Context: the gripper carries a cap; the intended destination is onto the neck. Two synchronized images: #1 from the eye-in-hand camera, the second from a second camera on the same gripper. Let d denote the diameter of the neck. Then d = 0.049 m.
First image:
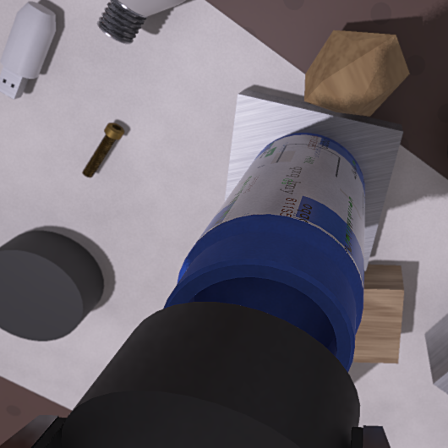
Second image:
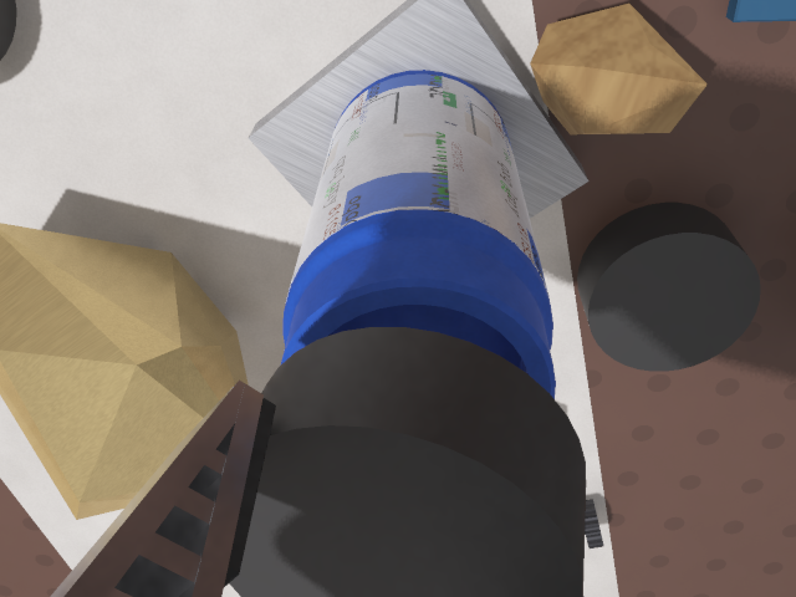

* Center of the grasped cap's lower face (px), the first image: (241, 392)
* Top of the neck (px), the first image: (256, 346)
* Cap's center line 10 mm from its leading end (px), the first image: (223, 433)
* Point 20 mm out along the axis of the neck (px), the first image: (236, 410)
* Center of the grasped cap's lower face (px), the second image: (414, 461)
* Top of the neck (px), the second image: (416, 398)
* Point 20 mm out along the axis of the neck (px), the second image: (414, 485)
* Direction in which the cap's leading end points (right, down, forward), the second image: [0.22, -0.55, 0.81]
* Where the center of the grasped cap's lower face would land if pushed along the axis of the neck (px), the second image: (415, 398)
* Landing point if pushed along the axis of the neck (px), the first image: (256, 346)
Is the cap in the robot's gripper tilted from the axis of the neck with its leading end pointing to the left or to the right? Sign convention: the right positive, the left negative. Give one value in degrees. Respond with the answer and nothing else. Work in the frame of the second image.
11
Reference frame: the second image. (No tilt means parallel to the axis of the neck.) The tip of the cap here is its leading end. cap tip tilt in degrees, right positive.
11
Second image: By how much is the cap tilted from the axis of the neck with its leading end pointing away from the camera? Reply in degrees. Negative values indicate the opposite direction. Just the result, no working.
-1
